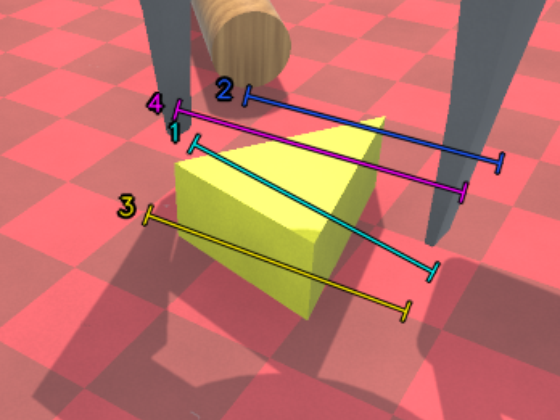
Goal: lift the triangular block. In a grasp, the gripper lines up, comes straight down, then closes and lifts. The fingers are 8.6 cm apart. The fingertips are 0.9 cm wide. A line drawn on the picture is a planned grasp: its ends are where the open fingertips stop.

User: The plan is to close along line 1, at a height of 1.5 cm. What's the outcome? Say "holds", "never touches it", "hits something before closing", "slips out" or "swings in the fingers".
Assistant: holds
